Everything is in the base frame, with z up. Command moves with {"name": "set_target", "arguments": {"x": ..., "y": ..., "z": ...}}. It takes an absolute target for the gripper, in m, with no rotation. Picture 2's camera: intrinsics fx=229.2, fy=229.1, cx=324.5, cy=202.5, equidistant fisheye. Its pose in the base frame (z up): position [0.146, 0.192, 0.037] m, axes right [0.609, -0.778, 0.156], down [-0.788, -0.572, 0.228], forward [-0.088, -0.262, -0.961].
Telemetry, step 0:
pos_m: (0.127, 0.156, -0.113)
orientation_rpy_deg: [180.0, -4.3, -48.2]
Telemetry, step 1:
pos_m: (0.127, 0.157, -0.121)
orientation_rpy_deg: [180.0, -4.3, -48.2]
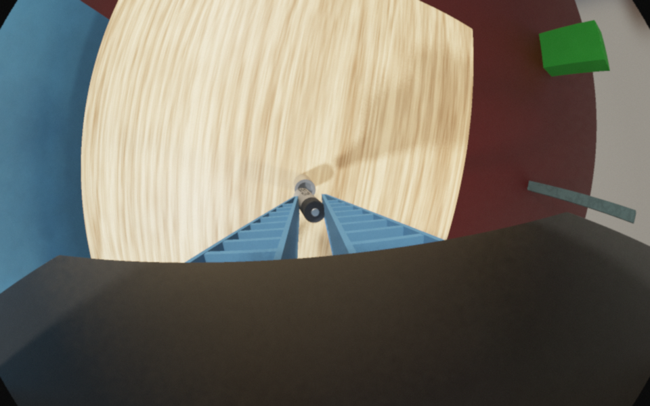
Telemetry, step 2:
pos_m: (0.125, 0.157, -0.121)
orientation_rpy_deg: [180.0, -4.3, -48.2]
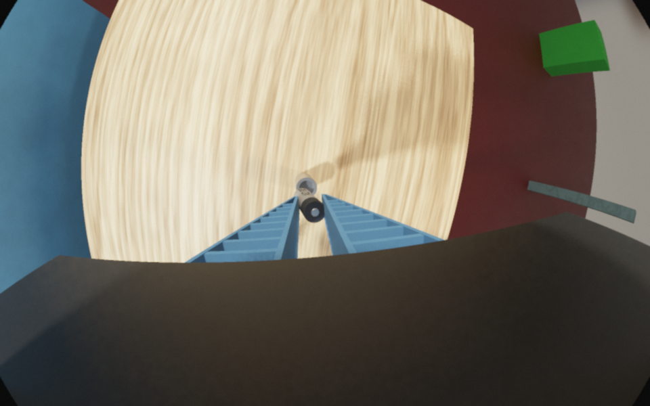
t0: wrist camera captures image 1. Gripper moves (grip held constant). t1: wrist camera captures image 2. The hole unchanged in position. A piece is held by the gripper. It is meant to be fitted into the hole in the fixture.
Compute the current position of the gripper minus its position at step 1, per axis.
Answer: (-0.002, 0.000, 0.000)
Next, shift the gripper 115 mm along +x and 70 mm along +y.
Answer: {"name": "set_target", "arguments": {"x": 0.240, "y": 0.227, "z": -0.121}}
